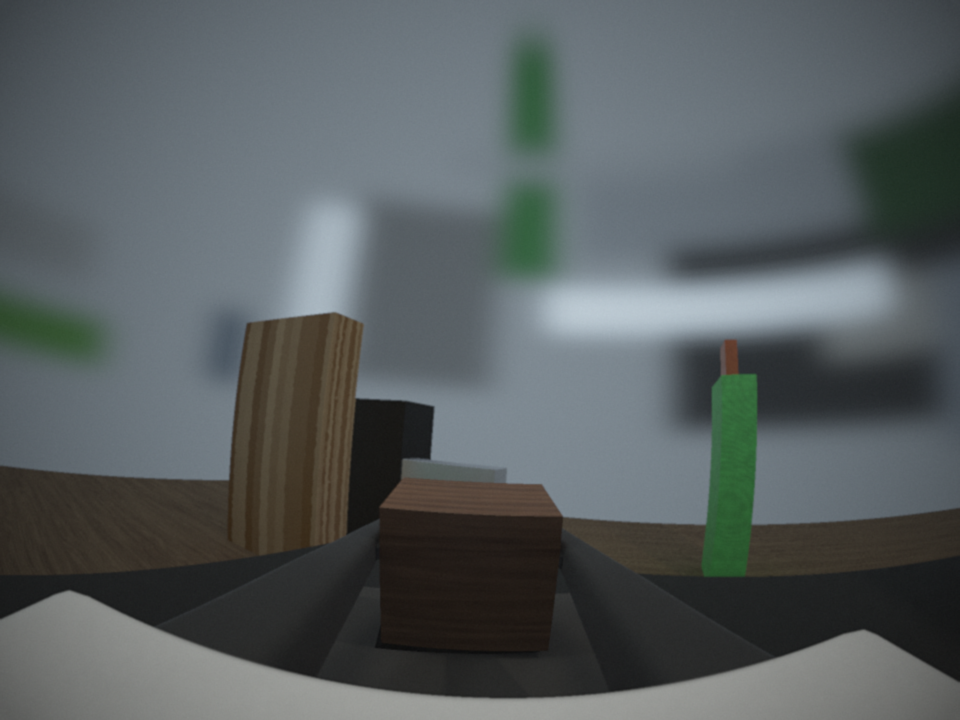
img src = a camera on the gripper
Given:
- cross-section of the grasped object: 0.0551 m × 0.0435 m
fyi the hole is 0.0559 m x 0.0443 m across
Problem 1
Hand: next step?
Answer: Swing the grasped object's tail end 7 degrees farther from the camera, pivoting on its bottom. Roll it 6 degrees counterclockwise, as seen from its tail end. Move the grasped object 4.1 mm left and 2.3 mm farther from the camera. Then push it straight in.
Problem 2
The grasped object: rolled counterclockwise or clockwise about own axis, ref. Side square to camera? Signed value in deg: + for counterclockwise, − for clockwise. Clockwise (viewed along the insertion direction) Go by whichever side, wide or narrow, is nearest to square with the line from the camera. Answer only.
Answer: 0
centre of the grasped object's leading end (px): (466, 618)
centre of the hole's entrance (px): (454, 626)
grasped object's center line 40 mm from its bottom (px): (470, 521)
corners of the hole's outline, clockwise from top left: (386, 601), (515, 606), (540, 652), (374, 648)
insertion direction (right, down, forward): [-0.07, 0.98, -0.18]
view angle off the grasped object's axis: 59 degrees
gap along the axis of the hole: 5.0 mm
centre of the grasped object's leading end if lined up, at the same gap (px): (455, 615)
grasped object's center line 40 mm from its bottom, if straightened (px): (473, 518)
